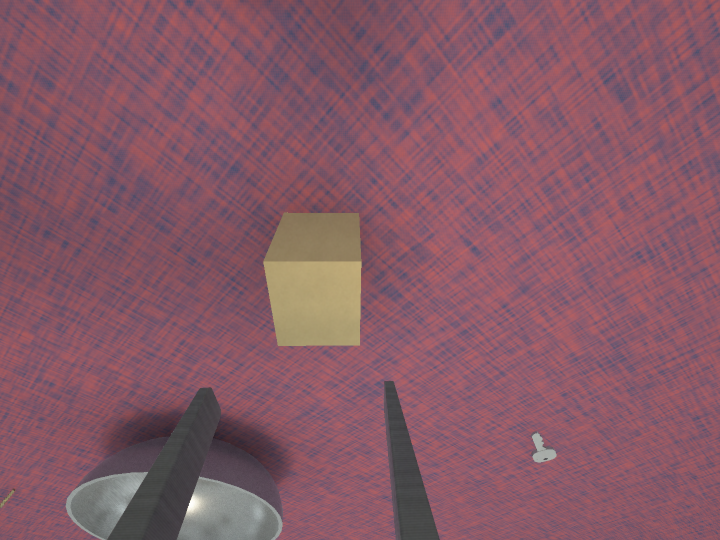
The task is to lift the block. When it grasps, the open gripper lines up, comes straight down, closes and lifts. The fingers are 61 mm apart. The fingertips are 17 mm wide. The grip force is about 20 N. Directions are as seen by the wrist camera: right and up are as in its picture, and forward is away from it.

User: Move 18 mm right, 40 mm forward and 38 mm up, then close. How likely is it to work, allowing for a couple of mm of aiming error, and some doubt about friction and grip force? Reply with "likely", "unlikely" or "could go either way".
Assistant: unlikely

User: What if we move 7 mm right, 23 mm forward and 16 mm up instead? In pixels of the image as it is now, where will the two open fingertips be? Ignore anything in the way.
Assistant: (256, 342) and (397, 337)

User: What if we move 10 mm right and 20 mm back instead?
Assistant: (219, 424) and (420, 417)
